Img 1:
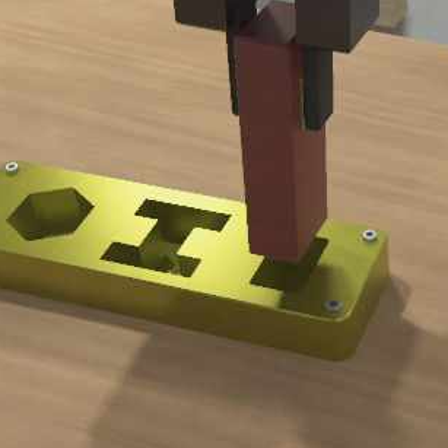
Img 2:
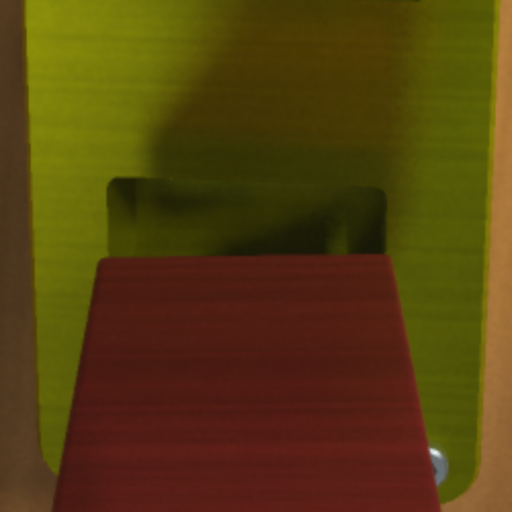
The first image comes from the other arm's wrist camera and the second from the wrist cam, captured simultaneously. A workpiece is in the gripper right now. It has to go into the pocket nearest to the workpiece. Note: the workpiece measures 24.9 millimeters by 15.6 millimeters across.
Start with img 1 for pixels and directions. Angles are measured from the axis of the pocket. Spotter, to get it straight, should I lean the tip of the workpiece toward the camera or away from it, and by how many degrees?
Away from the camera, 4°
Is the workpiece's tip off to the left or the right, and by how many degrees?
The left, 4°
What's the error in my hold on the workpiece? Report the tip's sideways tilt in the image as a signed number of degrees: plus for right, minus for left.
-4°
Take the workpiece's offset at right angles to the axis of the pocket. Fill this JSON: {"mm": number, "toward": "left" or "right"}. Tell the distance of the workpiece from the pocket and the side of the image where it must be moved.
{"mm": 0.7, "toward": "left"}
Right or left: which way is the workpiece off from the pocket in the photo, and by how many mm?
Right, 0.7 mm
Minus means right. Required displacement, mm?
0.7 mm
